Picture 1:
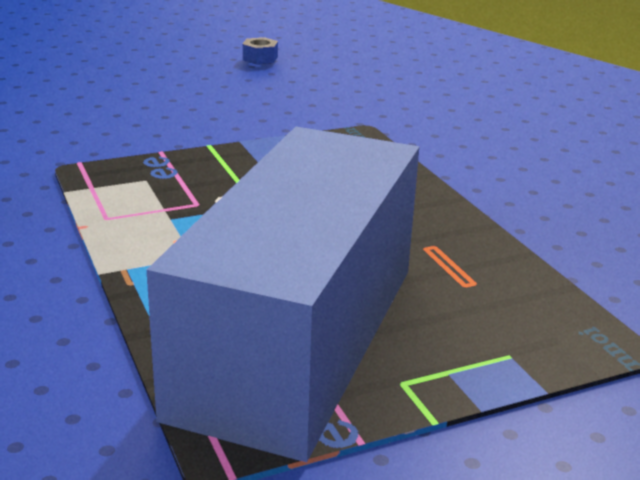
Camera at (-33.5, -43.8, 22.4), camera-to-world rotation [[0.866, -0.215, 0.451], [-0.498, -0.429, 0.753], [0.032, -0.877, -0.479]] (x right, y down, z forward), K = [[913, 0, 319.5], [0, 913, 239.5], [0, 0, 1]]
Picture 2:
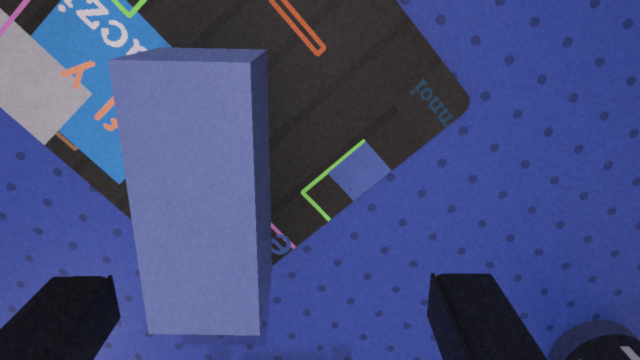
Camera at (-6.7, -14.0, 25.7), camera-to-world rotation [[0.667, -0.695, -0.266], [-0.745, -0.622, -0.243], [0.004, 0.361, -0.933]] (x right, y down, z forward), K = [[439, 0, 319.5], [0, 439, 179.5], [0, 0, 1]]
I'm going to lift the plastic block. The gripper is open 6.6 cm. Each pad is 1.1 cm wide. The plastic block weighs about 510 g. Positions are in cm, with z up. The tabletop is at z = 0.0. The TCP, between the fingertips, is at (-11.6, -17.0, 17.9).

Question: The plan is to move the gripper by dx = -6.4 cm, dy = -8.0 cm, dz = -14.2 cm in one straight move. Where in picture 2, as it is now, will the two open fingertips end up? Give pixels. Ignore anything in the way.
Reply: (274, 292) and (385, 291)

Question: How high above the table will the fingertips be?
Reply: 3.6 cm

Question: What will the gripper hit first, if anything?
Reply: The plastic block

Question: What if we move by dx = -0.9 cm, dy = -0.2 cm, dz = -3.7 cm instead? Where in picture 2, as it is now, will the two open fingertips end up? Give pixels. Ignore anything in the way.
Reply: (161, 243) and (383, 241)

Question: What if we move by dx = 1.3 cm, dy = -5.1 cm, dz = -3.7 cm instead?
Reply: (331, 288) and (543, 287)

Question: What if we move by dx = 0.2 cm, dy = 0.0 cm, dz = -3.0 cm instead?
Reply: (167, 226) and (408, 224)

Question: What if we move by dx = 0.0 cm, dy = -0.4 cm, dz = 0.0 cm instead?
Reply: (133, 307) and (442, 305)

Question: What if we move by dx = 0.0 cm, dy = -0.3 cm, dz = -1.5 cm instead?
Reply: (155, 266) and (423, 264)

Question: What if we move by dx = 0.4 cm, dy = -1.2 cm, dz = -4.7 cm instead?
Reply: (220, 220) and (428, 219)
